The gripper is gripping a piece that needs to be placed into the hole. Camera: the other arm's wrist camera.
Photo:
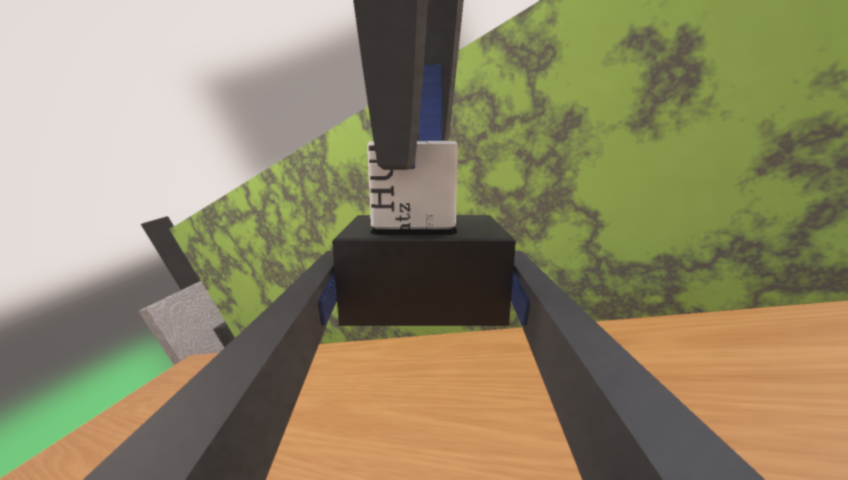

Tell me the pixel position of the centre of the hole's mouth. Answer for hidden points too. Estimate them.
(414, 224)
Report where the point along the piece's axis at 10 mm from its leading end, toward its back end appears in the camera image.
(413, 186)
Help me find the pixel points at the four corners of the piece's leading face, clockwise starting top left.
(382, 213), (447, 213), (453, 228), (372, 229)
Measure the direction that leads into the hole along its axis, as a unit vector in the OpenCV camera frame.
[0.00, 0.96, 0.27]
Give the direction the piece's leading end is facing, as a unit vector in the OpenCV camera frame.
[0.00, 0.96, 0.27]
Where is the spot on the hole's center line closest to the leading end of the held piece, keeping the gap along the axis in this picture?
(414, 220)
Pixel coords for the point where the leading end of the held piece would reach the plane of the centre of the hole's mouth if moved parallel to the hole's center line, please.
(414, 224)
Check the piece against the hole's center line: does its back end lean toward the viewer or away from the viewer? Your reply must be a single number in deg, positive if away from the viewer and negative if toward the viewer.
0
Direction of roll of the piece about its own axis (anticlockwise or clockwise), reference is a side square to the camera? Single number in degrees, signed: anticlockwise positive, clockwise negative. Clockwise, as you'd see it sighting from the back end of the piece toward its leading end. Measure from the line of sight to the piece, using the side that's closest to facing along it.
-2
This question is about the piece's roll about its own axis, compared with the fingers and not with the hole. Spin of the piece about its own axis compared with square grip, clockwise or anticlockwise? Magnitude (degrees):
anticlockwise, 16°
